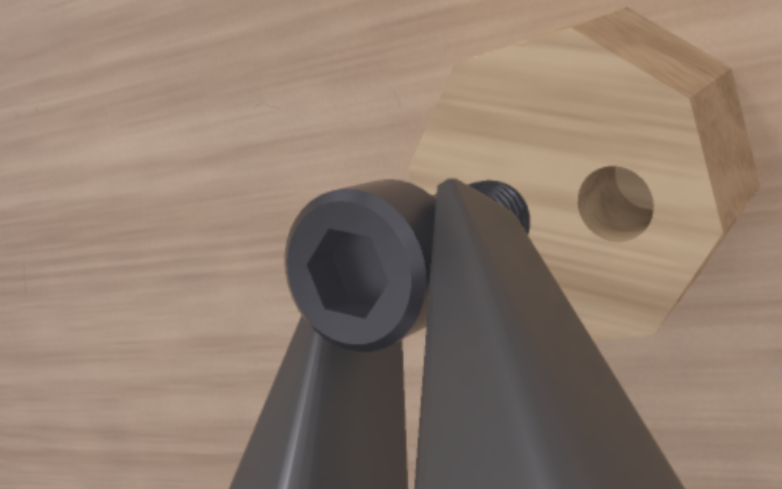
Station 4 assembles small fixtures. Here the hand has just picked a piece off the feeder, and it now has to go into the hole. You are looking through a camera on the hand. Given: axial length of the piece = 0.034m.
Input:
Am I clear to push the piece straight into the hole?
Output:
Not yet. Swing the piece's back end 8.3° toward the bottom of the picture, pivoting on its tip. Move the piece 5 mm to the right and 6 mm toward the bottom of the picture. Then guide it straight in.
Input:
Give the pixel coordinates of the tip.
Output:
(494, 219)
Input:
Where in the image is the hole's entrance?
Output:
(615, 204)
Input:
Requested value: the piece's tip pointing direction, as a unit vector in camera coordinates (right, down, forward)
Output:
[0.47, -0.21, 0.86]
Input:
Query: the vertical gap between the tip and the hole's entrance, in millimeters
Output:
31
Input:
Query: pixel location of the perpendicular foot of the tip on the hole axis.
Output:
(532, 275)
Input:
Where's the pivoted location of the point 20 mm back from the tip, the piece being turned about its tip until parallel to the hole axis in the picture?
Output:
(414, 274)
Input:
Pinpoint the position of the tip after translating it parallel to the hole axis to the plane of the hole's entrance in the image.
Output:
(583, 158)
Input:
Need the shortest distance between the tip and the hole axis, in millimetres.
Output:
8
